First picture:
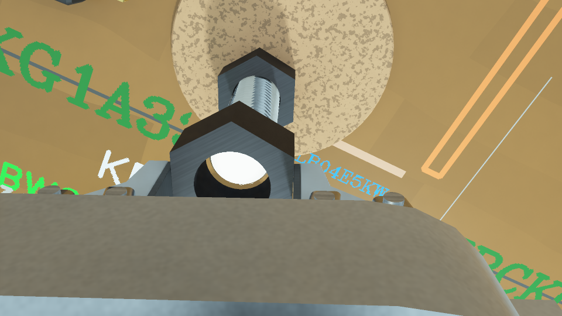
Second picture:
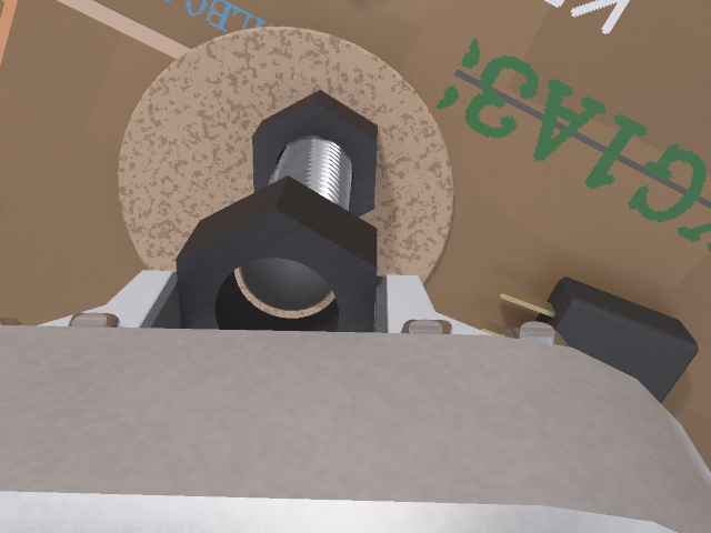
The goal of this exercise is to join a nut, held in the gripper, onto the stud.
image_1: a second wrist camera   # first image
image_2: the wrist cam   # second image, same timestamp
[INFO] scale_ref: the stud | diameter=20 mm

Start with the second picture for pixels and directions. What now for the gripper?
It's lined up and straight, so slide it straight on.

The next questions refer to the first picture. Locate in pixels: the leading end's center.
(239, 159)

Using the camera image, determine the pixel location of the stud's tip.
(240, 157)

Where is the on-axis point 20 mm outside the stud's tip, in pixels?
(231, 190)

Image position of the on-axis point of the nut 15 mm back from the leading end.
(233, 183)

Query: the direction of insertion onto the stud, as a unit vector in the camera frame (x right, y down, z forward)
[0.03, -0.43, 0.90]

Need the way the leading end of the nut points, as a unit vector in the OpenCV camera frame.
[0.03, -0.43, 0.90]

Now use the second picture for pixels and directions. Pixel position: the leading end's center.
(288, 270)

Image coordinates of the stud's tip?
(288, 267)

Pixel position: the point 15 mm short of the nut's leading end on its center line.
(278, 308)

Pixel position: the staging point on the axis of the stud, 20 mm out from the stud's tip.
(274, 320)

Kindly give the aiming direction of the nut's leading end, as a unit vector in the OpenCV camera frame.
[0.03, -0.42, 0.91]

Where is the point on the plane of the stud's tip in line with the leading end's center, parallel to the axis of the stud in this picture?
(289, 267)

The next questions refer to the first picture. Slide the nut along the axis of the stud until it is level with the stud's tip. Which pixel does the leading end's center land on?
(240, 157)
